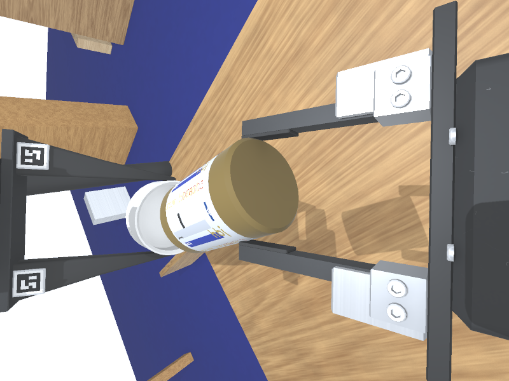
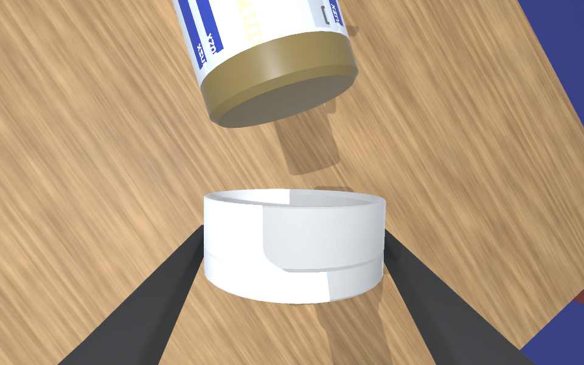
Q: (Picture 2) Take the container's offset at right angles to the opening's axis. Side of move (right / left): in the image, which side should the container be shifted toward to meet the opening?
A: Right
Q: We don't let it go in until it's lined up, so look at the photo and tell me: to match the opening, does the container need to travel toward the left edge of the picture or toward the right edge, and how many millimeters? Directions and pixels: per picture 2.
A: Toward the right edge, 3.4 mm
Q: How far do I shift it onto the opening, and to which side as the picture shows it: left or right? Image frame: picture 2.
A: 3.4 mm to the right
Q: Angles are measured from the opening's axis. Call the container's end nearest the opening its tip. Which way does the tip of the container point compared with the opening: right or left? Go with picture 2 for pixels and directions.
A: Right
